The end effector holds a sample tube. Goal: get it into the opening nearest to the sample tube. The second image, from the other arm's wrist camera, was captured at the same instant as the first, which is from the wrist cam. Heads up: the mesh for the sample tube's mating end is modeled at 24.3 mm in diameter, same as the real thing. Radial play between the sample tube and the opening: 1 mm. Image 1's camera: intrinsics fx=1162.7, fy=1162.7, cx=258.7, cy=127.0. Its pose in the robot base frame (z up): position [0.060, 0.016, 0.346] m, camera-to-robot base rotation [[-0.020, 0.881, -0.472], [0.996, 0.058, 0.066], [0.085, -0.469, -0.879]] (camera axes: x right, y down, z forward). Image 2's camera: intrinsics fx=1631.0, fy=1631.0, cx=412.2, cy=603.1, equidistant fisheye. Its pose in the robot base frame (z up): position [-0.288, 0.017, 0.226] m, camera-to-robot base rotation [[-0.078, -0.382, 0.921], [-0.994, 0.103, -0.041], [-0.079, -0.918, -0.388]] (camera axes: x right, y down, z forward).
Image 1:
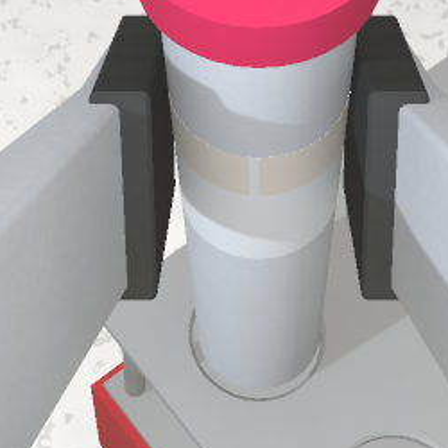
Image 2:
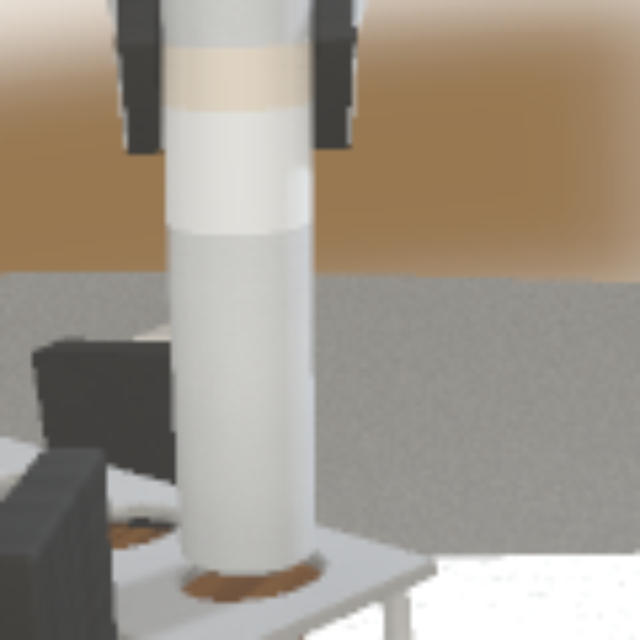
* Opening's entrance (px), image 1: [257, 332]
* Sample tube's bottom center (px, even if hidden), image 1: [259, 332]
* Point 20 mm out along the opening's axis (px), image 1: [266, 299]
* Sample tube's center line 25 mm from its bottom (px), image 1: [259, 280]
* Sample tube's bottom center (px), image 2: [247, 550]
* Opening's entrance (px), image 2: [250, 571]
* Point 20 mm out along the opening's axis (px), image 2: [237, 465]
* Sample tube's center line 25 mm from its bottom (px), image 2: [243, 419]
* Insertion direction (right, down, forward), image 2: [0.08, 0.92, 0.39]
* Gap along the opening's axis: 4 mm
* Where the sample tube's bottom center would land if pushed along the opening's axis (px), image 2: [250, 569]
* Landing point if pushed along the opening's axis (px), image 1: [257, 337]
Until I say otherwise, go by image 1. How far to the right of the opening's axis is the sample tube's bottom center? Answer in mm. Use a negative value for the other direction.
0
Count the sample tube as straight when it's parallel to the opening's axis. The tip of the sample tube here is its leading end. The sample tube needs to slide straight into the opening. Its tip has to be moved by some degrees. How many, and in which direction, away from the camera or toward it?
2 degrees, away from the camera.
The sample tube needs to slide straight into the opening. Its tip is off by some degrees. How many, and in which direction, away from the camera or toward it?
2 degrees, toward the camera.
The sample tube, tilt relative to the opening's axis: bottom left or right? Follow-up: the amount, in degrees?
6° right
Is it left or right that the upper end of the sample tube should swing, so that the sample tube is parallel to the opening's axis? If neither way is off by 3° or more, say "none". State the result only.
Right
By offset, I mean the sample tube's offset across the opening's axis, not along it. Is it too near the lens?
Yes
